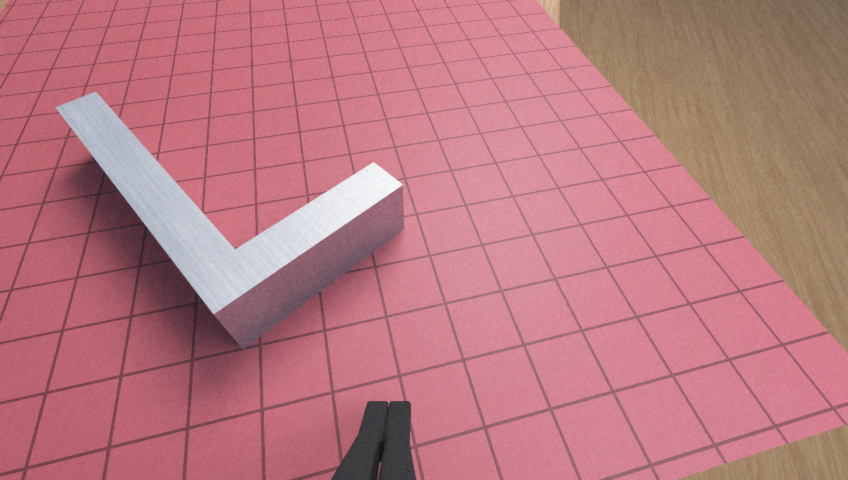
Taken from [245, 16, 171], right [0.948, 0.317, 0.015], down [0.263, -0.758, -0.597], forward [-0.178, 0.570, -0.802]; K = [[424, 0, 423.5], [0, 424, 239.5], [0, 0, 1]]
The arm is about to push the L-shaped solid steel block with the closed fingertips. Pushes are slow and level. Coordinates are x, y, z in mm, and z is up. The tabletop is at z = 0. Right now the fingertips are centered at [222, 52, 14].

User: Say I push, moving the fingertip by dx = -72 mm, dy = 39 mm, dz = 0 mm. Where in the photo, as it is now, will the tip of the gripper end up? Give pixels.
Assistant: [268, 268]

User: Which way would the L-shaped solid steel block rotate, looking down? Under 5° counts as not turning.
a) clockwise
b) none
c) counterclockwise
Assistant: b

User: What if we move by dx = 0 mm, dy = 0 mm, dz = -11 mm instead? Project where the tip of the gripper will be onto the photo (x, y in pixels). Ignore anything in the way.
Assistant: [390, 418]

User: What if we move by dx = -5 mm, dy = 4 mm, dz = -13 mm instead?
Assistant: [382, 405]
